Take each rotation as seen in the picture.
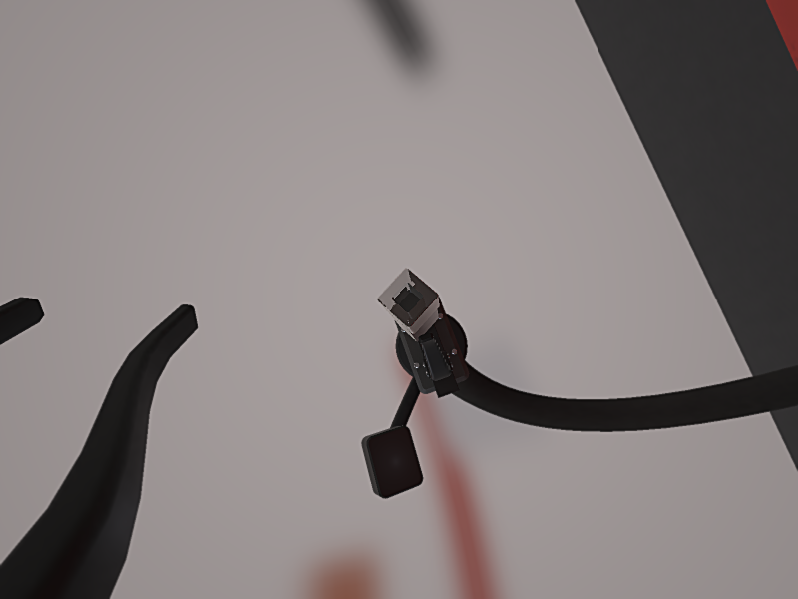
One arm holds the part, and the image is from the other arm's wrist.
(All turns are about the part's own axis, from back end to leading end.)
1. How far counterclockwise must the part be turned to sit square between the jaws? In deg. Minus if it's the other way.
-28
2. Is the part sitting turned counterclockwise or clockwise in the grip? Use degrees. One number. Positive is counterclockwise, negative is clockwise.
28
